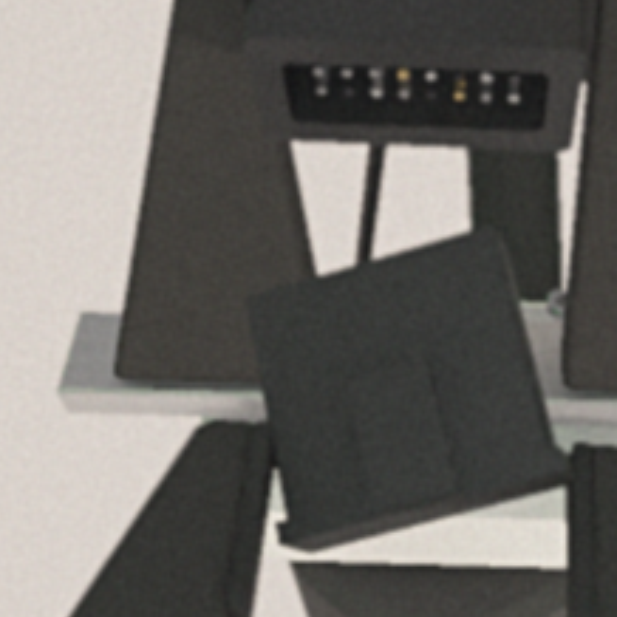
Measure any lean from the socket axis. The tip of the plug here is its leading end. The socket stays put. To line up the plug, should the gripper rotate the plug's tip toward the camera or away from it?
Rotate the tip 8.5° away from the camera.
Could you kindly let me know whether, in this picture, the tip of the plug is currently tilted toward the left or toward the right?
The tip is tilted toward the left.
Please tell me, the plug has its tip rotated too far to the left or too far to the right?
Too far to the left.
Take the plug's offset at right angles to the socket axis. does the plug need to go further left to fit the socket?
no
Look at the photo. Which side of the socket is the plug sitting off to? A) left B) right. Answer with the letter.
A
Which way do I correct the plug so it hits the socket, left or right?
right
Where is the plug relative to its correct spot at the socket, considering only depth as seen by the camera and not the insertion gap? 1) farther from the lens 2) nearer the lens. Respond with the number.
1
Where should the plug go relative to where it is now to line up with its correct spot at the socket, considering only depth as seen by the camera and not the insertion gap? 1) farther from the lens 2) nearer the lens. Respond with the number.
2
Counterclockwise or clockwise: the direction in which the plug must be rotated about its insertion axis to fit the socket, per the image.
clockwise
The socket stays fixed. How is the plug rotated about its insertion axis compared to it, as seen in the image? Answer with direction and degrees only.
counterclockwise 12.8 degrees
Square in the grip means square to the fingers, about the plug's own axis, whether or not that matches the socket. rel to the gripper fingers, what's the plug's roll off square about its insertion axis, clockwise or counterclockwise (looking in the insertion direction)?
counterclockwise
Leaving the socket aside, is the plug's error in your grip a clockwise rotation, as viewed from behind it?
No
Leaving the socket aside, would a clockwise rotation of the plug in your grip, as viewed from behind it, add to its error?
No
